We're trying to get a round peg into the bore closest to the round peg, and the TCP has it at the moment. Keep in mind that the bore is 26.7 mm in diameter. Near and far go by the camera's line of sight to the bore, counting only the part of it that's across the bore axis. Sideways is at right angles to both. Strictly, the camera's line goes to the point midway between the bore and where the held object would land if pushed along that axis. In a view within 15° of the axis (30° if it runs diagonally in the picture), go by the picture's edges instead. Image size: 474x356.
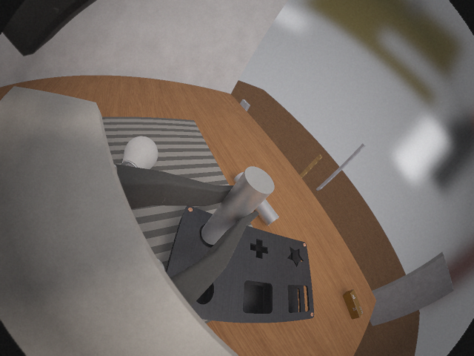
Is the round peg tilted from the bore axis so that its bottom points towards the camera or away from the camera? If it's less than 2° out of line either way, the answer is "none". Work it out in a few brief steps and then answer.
If it were straight, the round peg would be seen about 31° from end-on
It's seen about 31° from end-on
Its top leans 31 - 31 = 0°
Answer: none

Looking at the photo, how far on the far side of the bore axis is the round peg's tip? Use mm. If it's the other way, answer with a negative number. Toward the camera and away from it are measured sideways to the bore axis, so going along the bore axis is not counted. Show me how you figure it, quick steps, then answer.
Bottom at [211, 234], bore at [212, 235]
Gap along the axis ≈ 0.1 mm
Pushed straight in, it lands at [211, 234]
Its miss has a component of 0.5 px away from the camera
Scale that way ≈ 0.8 px/mm
Offset = 0.5 / 0.8 = 0.6 mm
Answer: 0.6
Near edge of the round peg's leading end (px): [205, 241]
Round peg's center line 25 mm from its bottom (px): [221, 224]
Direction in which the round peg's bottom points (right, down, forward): [-0.45, 0.64, 0.62]
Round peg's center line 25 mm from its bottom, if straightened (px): [221, 224]
